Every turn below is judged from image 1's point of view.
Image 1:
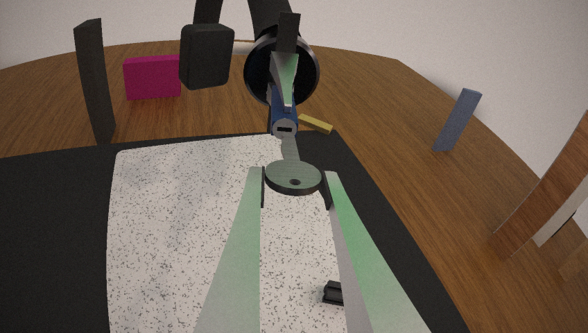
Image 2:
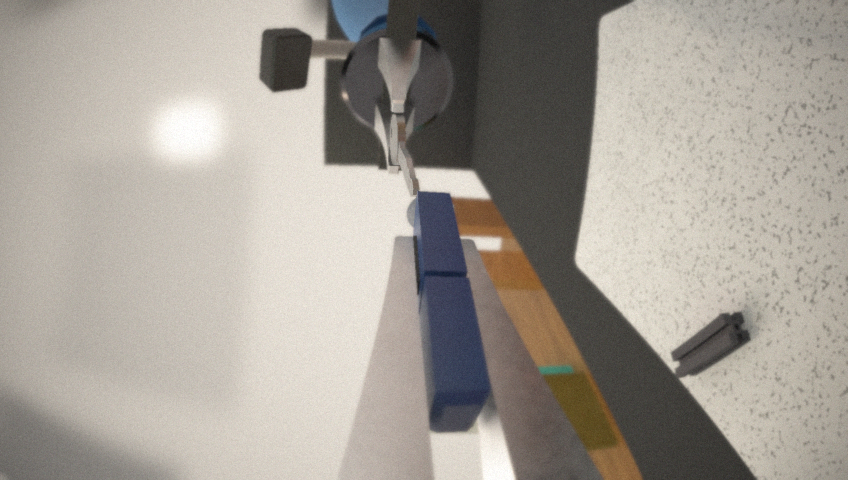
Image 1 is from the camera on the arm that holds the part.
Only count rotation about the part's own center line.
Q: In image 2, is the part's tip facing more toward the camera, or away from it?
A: toward
